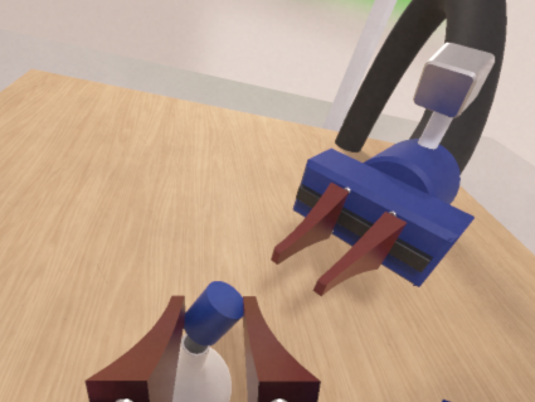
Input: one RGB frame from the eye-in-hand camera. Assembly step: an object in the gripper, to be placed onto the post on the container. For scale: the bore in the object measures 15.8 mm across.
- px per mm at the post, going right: 2.0
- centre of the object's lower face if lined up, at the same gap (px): (201, 324)
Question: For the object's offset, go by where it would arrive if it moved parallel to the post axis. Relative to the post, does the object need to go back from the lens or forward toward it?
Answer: Back from the lens, 1.7 mm.
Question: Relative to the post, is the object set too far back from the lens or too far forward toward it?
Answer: Too far forward toward the lens, 1.7 mm.
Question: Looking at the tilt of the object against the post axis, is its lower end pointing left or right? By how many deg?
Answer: 20° left
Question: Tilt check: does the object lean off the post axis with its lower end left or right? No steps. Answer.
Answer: left
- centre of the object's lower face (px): (201, 327)
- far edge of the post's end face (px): (199, 331)
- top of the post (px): (196, 343)
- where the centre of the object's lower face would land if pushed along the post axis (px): (196, 346)
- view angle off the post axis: 34°
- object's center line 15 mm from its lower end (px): (218, 308)
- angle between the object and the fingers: 76°
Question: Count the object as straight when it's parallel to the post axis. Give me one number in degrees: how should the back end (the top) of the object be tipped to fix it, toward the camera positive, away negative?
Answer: +6°
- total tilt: 21°
